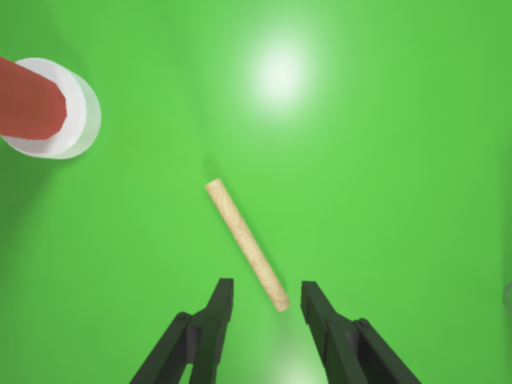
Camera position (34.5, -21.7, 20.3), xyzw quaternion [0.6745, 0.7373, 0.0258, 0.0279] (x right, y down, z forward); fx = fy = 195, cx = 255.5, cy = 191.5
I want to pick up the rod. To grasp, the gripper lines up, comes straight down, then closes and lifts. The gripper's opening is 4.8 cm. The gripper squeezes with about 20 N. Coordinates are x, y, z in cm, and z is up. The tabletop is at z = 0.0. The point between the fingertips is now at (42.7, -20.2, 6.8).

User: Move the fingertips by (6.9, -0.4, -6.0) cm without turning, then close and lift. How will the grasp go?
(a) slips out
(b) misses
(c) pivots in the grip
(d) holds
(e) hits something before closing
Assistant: b

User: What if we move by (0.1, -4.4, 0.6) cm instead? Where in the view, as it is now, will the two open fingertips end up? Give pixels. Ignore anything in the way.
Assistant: (169, 291) and (238, 294)

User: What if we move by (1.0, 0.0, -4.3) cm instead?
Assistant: (238, 275) and (289, 276)

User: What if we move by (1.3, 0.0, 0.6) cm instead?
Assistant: (231, 313) and (300, 315)

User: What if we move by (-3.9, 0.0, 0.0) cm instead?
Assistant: (238, 238) and (306, 240)
